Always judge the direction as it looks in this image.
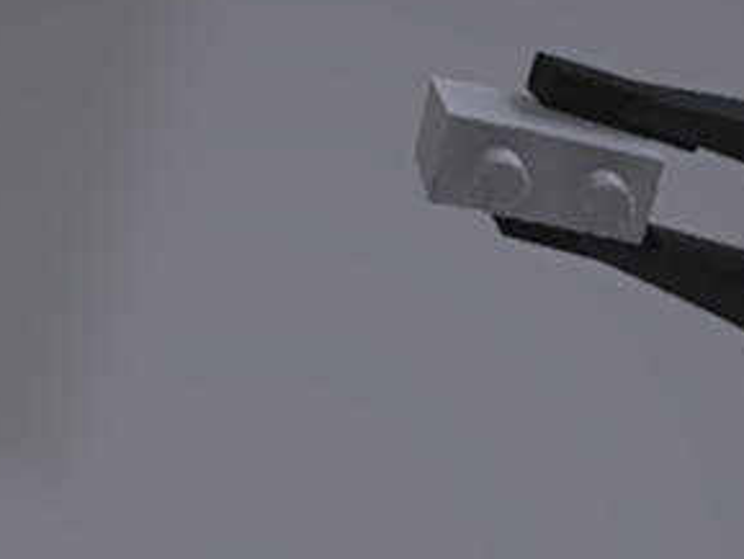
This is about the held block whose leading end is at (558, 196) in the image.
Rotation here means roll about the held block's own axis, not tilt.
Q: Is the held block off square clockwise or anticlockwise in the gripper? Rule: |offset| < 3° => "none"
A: Anticlockwise
